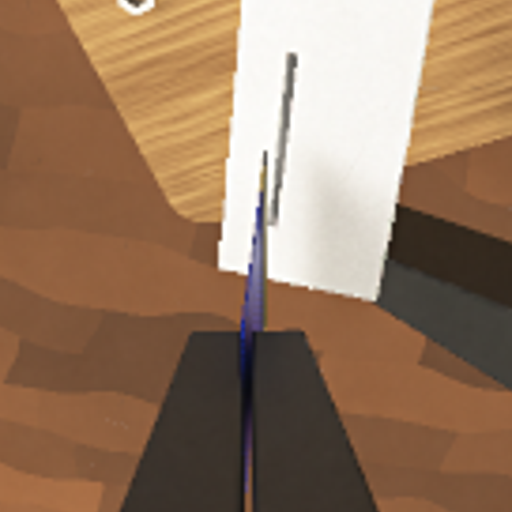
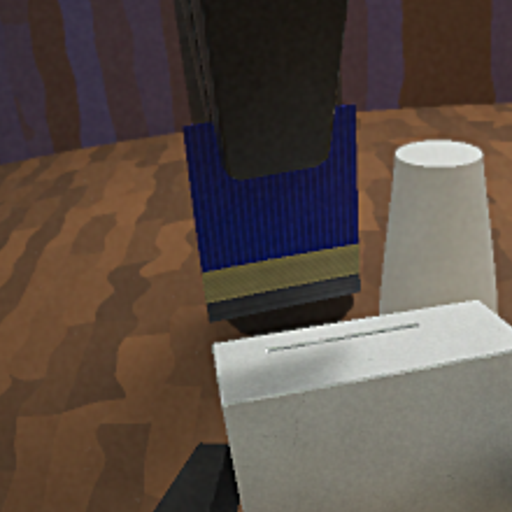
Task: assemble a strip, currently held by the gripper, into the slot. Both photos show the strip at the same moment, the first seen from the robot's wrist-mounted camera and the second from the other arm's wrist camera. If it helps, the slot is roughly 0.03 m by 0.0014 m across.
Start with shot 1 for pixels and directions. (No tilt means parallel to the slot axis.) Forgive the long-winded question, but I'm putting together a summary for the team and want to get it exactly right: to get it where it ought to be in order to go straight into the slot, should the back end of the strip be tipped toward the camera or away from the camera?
Away
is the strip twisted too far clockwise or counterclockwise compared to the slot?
counterclockwise
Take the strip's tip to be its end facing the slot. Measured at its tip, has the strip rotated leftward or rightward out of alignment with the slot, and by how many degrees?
Leftward, 8°
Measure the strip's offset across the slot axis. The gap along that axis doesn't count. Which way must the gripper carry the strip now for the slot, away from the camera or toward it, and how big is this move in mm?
Toward the camera, 10 mm.
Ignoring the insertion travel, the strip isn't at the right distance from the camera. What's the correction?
Bring it closer to the camera.
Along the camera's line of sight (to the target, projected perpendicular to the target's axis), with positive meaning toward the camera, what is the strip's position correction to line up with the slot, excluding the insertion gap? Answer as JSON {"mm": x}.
{"mm": 10}
